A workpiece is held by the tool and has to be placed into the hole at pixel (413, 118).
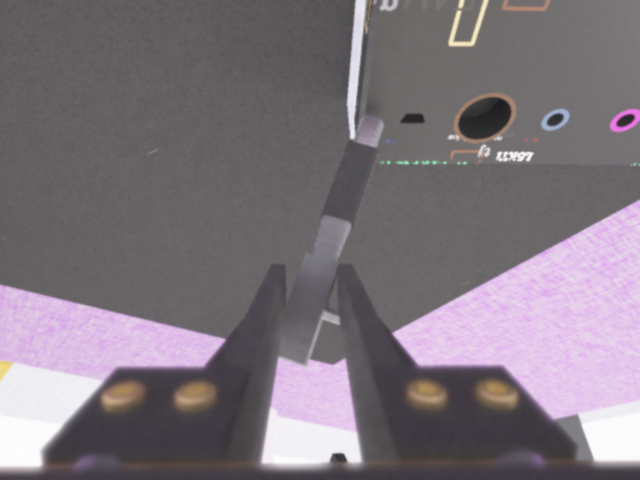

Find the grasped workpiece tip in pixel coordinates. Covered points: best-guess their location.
(372, 119)

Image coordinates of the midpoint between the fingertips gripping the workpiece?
(311, 283)

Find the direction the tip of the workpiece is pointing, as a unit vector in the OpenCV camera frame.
[0.32, -0.89, 0.33]

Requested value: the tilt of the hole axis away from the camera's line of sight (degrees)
38 degrees

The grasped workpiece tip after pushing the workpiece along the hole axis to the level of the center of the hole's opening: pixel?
(372, 113)

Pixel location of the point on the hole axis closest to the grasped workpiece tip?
(414, 124)

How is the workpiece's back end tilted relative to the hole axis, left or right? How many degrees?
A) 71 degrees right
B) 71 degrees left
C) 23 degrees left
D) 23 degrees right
C

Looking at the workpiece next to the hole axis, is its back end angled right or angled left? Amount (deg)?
Left, 23 degrees

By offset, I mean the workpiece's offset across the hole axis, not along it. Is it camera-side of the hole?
Yes.

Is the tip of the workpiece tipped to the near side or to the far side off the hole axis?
Near side

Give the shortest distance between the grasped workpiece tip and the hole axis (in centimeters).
1.55 cm
